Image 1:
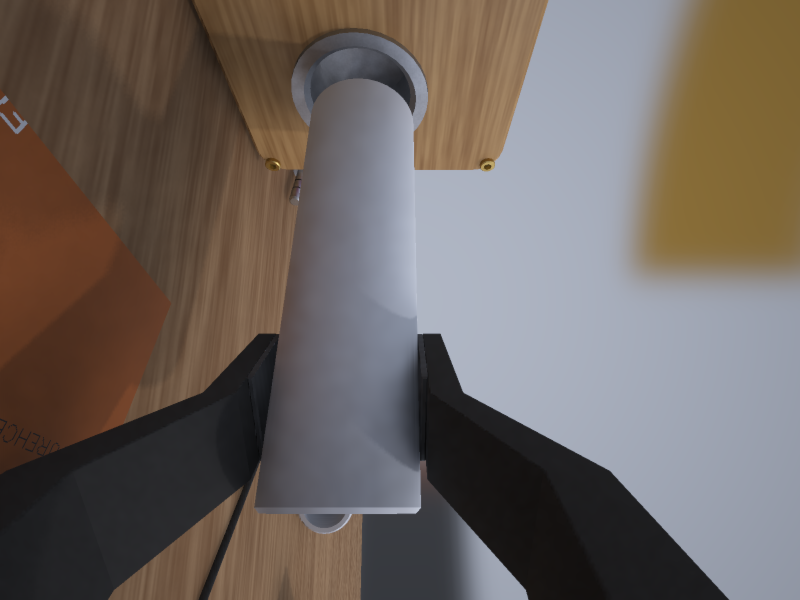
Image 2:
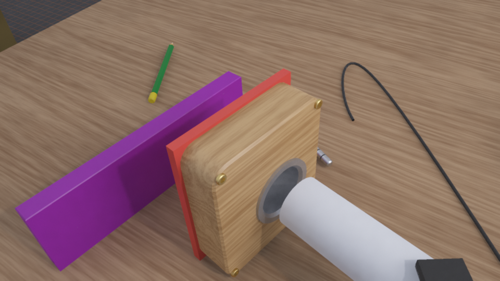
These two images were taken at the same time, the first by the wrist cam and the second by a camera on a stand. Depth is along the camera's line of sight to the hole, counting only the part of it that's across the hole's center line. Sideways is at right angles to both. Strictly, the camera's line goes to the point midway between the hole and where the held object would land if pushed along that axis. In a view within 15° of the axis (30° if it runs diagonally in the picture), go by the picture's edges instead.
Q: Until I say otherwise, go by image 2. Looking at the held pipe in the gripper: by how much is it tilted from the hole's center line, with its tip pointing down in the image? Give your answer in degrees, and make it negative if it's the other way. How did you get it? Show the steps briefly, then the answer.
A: Tip at (298, 200)
50 mm back along its center line: (364, 249)
If it were straight, that would be at (367, 246)
The difference has a component of 3.6 px down in the image
At about 1.76 px/mm, that's 3.6 / 1.76 = 2.0 mm
Its tail end leans asin(2.0 / 50) = 2° that way, so its tip points up in the image
=> -2
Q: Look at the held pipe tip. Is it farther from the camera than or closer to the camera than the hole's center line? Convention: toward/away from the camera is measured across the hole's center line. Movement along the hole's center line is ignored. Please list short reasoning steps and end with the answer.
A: Image 2: tip at (298, 200), hole at (283, 192)
Image 1: tip at (362, 125), hole at (360, 100)
Let g be the gap along the axis, d the offset away from image 2's camera, and s the offset downward in image 2
s ≈ -0.7 mm
In image 2 it looks 10.9 mm out along the axis: 0.91 g + 0.42 d = 10.9
In image 1 it looks 1.3 mm across the axis (right is positive): -0.76 d - 0.65 s = 1.3
Solving: g = 12.5 mm, d = -1.1 mm
=> closer
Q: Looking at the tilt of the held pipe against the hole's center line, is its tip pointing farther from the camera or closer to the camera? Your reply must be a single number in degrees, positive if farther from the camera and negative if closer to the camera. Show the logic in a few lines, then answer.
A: If it were straight, the held pipe would be seen about 68° from end-on
It's seen about 66° from end-on
Its tail end leans 68 - 66 = 2° closer to the camera, so its tip points farther from the camera
=> +2
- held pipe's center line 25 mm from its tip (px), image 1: (359, 180)
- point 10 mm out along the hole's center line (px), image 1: (359, 120)
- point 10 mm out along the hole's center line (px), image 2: (295, 200)
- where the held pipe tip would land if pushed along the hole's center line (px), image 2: (283, 190)
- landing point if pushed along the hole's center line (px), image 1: (364, 100)
